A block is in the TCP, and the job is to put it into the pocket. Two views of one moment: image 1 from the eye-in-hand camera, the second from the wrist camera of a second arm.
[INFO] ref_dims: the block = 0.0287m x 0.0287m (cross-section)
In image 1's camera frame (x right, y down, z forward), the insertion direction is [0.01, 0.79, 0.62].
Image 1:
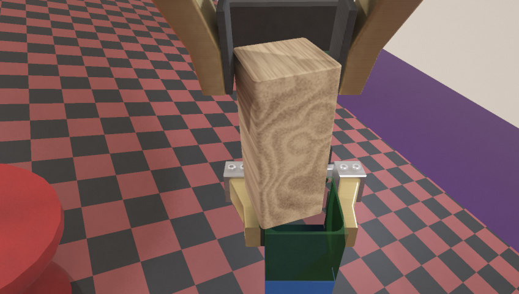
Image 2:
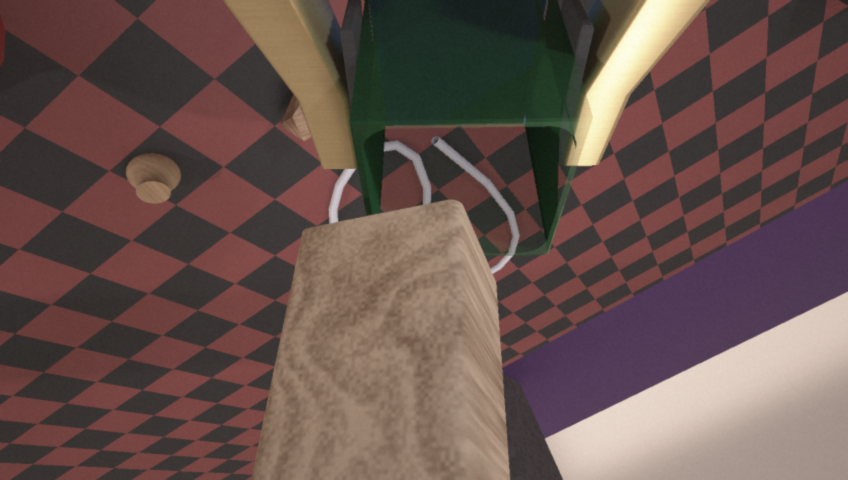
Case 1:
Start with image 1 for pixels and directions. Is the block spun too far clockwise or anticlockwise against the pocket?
anticlockwise

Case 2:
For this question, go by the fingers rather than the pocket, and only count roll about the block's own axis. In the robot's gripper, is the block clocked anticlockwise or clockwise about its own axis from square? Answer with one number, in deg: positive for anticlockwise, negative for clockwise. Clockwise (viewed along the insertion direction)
18

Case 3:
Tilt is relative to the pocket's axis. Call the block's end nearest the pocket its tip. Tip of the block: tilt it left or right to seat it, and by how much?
Left by 2°

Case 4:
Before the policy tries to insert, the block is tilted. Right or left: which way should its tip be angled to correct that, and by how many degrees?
Left, 2 degrees

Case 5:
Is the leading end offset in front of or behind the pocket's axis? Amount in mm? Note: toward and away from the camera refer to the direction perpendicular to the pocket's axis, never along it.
7.4 mm in front

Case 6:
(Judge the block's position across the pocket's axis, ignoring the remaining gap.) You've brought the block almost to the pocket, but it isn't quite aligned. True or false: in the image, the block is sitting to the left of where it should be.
True

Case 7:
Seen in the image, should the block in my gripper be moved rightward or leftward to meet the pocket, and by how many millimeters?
Rightward, 10.3 mm
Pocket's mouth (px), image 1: (302, 202)
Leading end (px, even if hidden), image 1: (281, 198)
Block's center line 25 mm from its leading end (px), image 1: (282, 158)
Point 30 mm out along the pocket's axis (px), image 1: (307, 156)
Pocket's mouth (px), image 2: (465, 200)
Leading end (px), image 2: (405, 258)
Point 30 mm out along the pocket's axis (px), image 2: (475, 351)
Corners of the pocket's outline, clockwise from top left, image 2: (358, 129), (583, 125), (543, 252), (378, 254)
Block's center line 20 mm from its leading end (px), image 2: (400, 361)
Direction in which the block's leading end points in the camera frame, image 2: [0.02, -0.81, 0.58]
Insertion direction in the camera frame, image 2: [0.00, -0.81, 0.58]
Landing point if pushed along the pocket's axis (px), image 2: (406, 220)
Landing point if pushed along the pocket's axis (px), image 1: (280, 211)

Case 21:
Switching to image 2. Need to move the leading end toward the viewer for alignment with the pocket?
Yes

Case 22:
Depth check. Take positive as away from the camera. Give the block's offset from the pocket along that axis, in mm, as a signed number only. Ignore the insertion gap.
+5.7
